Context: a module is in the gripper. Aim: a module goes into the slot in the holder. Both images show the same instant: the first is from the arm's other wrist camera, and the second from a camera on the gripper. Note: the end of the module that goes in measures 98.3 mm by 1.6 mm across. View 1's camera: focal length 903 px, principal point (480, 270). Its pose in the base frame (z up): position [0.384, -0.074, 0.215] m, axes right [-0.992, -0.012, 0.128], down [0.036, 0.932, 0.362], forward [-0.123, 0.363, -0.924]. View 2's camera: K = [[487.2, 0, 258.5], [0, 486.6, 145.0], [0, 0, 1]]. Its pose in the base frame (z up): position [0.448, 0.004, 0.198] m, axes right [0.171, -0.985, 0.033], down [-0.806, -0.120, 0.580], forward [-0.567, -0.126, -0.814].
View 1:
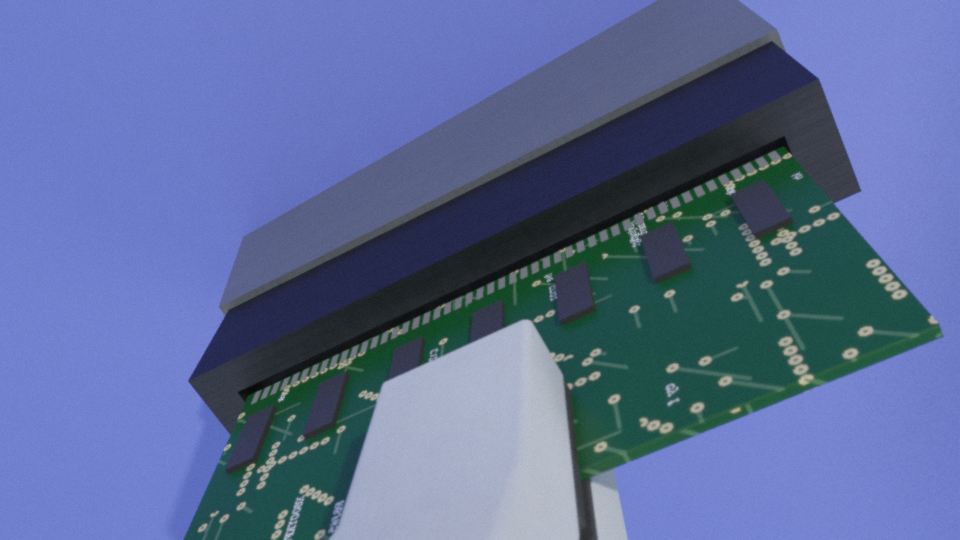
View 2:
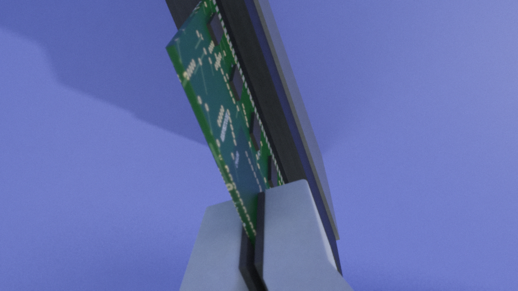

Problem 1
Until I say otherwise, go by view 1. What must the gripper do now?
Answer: It's lined up and straight, so push it straight in.
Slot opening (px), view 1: (495, 283)
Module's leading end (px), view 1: (497, 283)
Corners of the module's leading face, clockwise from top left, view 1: (260, 389), (767, 153), (770, 162), (265, 396)
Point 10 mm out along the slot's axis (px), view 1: (494, 312)
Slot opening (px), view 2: (269, 149)
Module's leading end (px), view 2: (269, 151)
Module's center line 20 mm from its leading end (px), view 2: (269, 184)
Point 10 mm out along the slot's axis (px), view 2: (269, 165)
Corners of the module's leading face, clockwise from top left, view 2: (209, 3), (215, 1), (315, 265), (311, 266)
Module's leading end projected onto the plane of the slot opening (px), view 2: (269, 150)
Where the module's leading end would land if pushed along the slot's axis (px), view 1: (497, 283)
